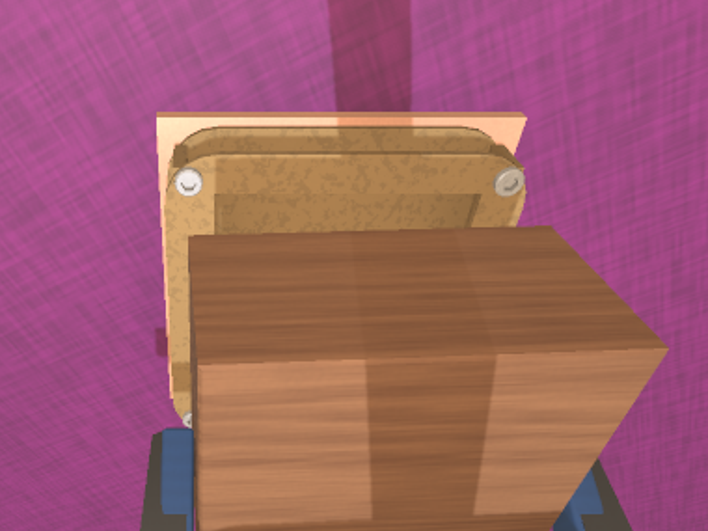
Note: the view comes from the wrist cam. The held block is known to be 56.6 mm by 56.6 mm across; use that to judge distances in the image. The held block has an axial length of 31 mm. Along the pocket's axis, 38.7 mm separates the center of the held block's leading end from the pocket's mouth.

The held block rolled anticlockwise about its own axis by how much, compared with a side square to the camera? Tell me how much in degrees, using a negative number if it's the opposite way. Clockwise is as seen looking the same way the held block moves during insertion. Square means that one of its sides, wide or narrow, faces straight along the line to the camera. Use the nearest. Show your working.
Across its leading end, its midline runs from (190, 373) to (491, 362)
Square to the camera, that would run from (201, 413) to (499, 315)
So it's rolled about 22° clockwise
Final answer: -22

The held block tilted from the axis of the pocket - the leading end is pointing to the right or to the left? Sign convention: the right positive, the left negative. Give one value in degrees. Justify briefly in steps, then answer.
Leading end at (342, 367)
30 mm back along its center line: (386, 497)
If it were straight, that would be at (375, 499)
The difference has a component of 11.3 px to the right
At about 6.84 px/mm, that's 11.3 / 6.84 = 1.7 mm
Its tail end leans asin(1.7 / 30) = 3° that way, so its leading end points to the left
Final answer: -3

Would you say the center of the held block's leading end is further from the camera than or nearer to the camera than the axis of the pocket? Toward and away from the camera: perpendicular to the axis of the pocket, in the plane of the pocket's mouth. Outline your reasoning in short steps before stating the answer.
Leading end at (342, 367), pocket at (329, 304)
Gap along the axis ≈ 38.7 mm
Pushed straight in, it lands at (315, 257)
Its miss has a component of 48.8 px nearer to the camera
Scale that way ≈ 3.47 px/mm
Offset = 48.8 / 3.47 = 14.1 mm
Final answer: nearer
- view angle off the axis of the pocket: 37 degrees
